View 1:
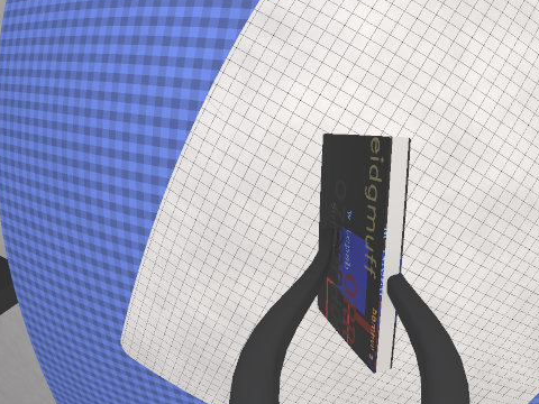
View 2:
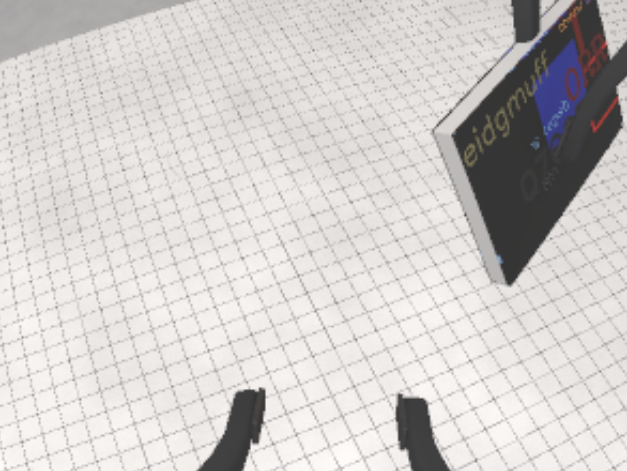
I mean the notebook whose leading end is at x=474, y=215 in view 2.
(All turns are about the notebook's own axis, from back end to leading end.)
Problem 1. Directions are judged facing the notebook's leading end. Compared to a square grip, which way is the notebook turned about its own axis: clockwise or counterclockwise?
counterclockwise
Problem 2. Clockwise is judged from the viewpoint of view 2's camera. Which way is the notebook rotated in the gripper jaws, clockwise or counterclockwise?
counterclockwise
